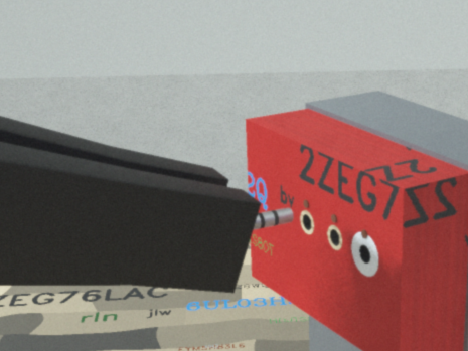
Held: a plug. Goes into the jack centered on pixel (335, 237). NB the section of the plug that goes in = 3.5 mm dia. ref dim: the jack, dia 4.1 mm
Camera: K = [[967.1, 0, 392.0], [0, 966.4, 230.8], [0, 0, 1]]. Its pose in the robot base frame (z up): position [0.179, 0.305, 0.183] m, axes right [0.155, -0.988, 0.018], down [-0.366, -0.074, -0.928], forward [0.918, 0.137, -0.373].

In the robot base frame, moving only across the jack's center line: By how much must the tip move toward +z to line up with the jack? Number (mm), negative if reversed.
-7.6
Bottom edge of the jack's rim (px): (337,246)
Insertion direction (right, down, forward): [0.79, -0.21, 0.57]
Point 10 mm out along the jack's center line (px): (298,247)
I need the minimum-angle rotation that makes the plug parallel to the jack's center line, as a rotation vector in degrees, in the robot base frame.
[-1, -1, 2]
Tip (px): (291,214)
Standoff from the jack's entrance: 10.8 mm
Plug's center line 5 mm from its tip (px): (271,218)
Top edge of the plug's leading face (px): (290,209)
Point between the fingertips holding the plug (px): (222,228)
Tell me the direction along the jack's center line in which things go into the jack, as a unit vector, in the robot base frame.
[0.72, -0.69, 0.00]
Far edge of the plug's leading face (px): (288,215)
